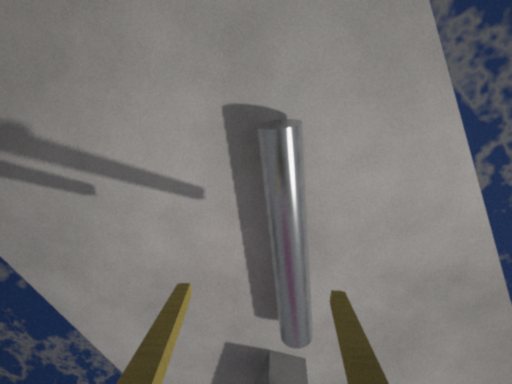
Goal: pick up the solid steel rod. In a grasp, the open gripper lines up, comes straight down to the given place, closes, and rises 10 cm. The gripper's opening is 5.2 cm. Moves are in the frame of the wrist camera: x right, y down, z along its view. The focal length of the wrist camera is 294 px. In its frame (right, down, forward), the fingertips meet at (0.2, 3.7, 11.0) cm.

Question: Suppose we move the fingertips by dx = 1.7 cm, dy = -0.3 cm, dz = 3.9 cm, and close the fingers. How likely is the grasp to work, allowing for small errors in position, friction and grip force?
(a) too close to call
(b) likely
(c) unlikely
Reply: a
